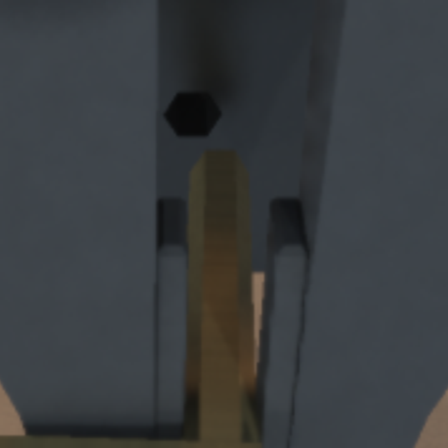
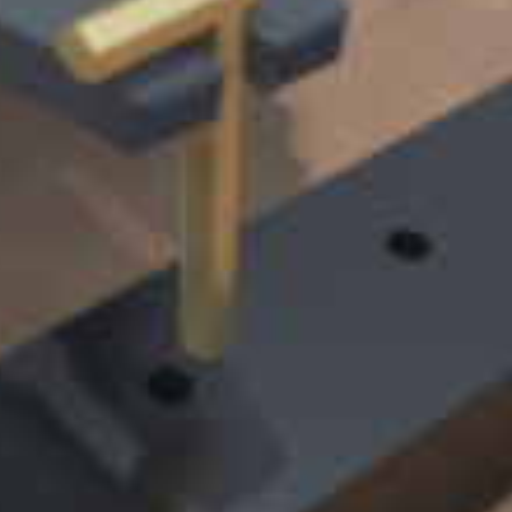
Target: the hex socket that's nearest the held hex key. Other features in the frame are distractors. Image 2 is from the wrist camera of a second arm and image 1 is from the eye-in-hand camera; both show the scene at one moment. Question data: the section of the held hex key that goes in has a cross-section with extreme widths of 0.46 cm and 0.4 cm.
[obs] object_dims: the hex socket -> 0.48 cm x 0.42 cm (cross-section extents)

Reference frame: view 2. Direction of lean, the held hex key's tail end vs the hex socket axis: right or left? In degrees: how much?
Left, 5 degrees
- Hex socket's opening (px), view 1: (192, 114)
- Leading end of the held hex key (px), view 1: (219, 171)
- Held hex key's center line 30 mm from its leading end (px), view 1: (218, 417)
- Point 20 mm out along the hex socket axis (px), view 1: (200, 267)
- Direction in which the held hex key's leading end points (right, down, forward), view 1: [0.05, -0.60, 0.80]
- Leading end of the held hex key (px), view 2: (205, 342)
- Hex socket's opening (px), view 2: (169, 386)
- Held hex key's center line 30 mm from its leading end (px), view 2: (211, 53)
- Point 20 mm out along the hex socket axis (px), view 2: (192, 216)
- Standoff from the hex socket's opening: 6 mm
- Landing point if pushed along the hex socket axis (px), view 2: (198, 388)
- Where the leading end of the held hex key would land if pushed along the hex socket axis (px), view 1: (216, 131)
